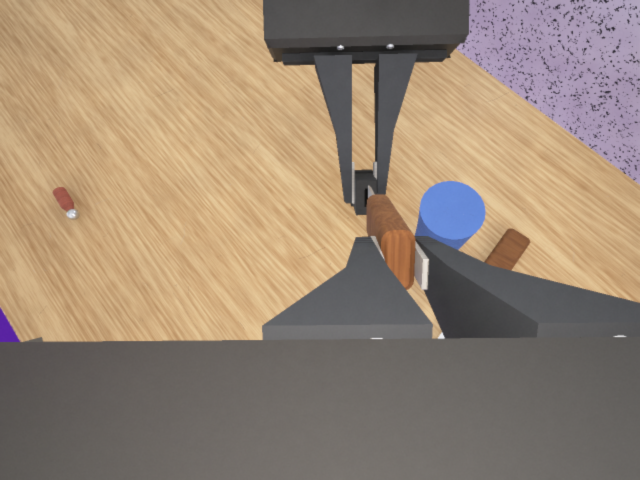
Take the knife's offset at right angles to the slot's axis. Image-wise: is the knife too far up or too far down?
Too far up
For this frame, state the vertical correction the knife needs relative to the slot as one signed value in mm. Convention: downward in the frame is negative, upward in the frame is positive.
-5 mm
